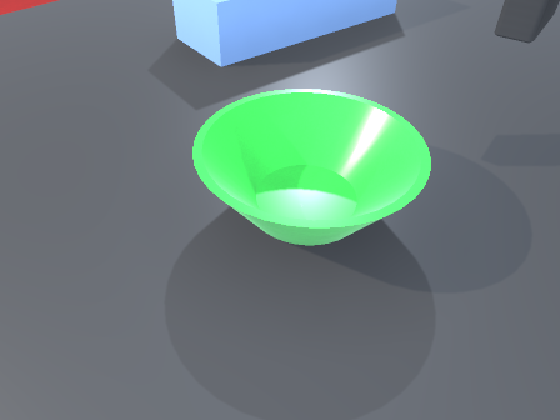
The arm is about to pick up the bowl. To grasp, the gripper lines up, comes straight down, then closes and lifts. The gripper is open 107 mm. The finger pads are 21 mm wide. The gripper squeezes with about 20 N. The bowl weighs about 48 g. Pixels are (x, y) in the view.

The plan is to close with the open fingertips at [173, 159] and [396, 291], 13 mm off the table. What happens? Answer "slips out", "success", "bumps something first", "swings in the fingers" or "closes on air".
success
